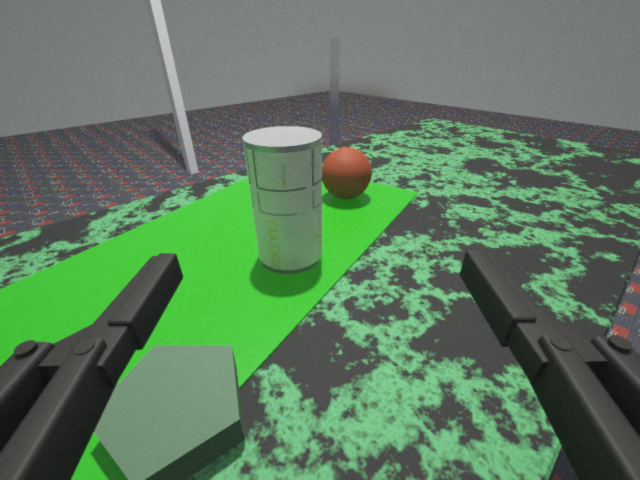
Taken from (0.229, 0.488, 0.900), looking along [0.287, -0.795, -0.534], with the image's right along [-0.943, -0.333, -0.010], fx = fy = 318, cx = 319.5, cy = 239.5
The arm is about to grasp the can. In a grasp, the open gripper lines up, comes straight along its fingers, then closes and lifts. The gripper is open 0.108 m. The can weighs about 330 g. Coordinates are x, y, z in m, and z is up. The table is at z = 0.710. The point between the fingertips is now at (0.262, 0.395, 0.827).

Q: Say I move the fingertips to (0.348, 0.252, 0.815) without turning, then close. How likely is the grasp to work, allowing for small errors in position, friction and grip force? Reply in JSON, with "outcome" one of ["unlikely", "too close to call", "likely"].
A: {"outcome": "too close to call"}

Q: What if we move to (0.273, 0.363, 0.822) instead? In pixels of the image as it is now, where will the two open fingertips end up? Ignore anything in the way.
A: (209, 232) and (434, 230)

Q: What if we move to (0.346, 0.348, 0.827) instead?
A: (116, 191) and (303, 189)

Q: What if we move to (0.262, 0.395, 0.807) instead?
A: (192, 304) and (450, 302)
